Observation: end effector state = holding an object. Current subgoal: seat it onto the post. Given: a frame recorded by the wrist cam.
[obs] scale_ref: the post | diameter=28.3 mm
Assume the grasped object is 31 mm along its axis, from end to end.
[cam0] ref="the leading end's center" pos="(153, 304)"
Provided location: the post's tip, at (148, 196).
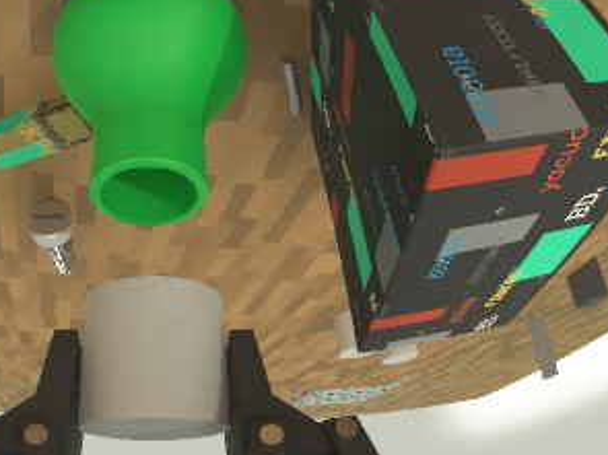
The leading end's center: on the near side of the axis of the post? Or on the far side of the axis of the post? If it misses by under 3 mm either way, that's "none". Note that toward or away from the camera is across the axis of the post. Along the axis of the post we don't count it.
Far side

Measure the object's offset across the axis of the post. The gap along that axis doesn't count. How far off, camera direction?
18 mm too far from the camera.

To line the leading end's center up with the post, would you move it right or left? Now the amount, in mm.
1 mm left

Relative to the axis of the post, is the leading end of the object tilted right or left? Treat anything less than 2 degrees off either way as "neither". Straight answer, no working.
neither

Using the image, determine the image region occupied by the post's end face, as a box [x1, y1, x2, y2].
[91, 161, 206, 226]

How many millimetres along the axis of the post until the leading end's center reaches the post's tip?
20 mm

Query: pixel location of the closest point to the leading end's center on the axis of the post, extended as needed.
(148, 272)

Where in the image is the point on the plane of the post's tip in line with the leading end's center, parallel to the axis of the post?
(153, 235)
